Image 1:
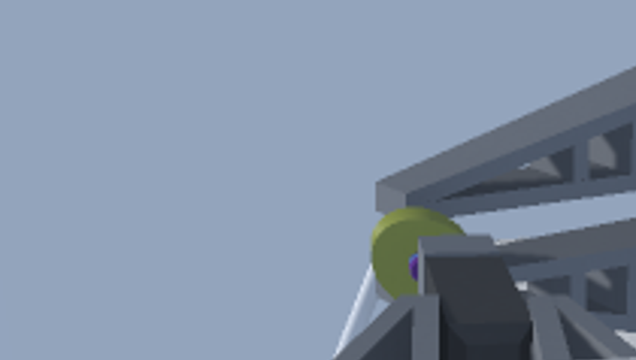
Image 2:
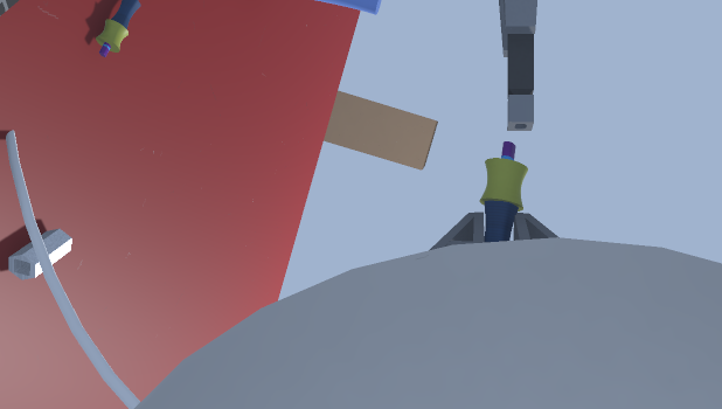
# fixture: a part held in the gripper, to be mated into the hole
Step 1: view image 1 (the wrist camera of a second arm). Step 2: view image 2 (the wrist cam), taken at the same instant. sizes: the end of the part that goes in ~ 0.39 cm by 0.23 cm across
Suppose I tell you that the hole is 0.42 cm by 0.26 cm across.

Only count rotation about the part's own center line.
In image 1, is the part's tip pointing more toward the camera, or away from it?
Toward
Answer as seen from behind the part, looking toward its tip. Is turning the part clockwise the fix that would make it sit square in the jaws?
Yes
